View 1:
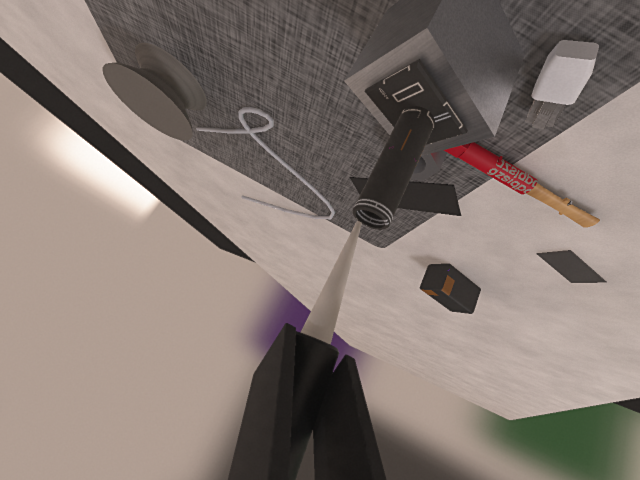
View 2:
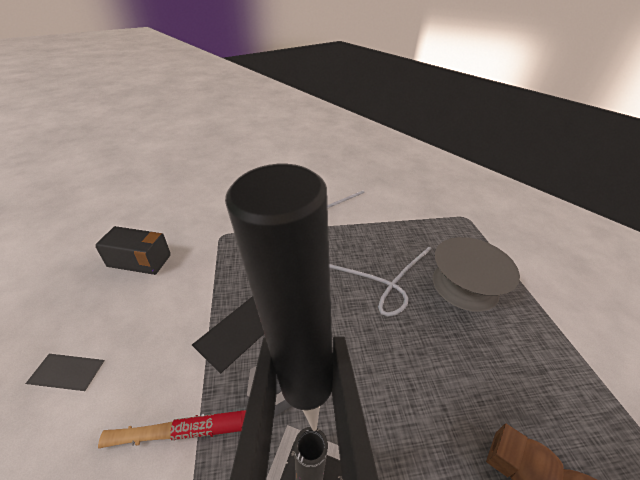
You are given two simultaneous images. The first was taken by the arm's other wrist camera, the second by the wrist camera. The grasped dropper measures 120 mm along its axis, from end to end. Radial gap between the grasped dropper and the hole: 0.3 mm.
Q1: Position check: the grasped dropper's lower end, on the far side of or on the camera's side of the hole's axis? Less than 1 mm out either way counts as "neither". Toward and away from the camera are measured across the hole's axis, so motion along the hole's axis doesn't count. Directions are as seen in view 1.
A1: Far side

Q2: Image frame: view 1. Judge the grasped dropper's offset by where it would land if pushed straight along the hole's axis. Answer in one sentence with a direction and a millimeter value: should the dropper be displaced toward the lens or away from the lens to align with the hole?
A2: It should be displaced 5.3 mm toward the lens.

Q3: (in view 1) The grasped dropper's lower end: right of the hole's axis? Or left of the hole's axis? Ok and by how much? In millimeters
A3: Left, 3.0 mm

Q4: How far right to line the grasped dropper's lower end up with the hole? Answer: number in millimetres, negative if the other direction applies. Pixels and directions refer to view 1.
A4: 3.0

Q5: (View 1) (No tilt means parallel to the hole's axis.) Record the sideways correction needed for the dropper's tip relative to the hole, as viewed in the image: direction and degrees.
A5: Right, 4.9°

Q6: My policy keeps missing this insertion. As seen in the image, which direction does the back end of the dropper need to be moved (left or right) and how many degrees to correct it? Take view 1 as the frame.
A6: Left, 4.9 degrees

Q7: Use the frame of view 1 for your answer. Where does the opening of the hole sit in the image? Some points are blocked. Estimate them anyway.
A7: (370, 219)

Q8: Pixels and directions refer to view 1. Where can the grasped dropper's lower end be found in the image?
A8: (359, 222)

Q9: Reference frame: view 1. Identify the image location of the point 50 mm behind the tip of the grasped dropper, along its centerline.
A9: (307, 360)

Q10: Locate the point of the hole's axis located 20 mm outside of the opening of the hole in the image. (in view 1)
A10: (345, 269)

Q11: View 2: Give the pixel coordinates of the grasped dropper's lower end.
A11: (314, 428)

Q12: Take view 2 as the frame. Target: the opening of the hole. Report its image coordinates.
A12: (311, 444)

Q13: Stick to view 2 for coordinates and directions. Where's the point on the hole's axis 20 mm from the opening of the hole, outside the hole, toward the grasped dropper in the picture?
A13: (312, 425)

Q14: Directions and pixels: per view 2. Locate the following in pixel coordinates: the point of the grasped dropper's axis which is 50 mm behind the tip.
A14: (305, 374)

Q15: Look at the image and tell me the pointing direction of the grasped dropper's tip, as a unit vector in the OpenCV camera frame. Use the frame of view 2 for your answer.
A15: [0.04, 0.73, 0.69]

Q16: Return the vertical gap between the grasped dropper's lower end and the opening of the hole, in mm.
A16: 0.5 mm

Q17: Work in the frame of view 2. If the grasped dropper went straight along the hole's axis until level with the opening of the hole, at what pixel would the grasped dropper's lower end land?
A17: (314, 428)

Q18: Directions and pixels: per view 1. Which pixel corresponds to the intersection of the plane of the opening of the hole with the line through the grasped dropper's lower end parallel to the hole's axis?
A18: (359, 221)
